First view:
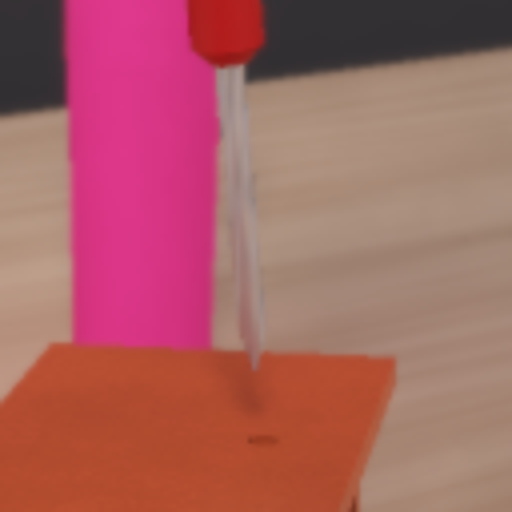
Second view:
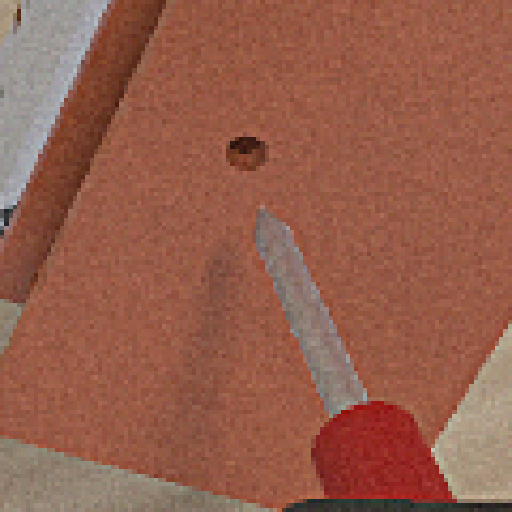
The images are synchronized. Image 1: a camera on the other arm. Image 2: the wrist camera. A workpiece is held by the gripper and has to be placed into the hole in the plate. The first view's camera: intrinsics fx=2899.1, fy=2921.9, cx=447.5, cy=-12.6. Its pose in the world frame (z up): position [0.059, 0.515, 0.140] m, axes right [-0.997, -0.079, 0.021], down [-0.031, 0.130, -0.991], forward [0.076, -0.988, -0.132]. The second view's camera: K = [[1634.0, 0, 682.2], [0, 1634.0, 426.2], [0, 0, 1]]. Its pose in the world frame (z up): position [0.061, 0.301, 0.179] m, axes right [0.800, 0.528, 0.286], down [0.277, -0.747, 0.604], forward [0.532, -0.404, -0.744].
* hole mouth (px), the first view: [263, 440]
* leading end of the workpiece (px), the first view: [255, 370]
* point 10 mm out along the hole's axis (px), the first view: [265, 338]
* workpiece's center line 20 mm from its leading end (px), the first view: [238, 168]
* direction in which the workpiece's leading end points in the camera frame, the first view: [0.07, 0.98, 0.21]
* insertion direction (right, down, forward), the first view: [-0.02, 0.99, 0.13]
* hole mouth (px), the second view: [246, 153]
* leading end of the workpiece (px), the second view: [260, 210]
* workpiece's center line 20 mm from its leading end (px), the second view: [322, 347]
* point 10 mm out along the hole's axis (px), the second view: [258, 217]
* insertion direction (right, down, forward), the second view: [-0.29, -0.60, 0.74]
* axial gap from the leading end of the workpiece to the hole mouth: 6.5 mm
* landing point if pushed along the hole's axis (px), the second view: [253, 168]
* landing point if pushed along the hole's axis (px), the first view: [255, 436]
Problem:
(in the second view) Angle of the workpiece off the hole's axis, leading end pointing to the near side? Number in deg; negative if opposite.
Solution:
-1
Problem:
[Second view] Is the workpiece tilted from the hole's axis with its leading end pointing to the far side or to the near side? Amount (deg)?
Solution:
1° to the far side
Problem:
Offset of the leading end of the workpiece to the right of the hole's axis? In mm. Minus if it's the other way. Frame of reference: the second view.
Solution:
0.3
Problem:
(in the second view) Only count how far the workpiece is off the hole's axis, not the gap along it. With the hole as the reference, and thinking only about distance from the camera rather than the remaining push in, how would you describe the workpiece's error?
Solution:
Further from the camera than the target
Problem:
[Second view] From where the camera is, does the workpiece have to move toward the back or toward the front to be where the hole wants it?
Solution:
front
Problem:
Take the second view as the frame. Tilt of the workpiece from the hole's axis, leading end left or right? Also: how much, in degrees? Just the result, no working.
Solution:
7° left
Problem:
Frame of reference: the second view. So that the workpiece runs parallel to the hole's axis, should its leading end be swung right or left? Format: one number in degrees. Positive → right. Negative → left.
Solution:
7
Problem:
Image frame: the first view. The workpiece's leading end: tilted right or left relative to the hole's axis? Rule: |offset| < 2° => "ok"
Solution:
right
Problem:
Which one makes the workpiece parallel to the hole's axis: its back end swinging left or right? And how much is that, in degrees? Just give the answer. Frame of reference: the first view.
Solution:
6° right
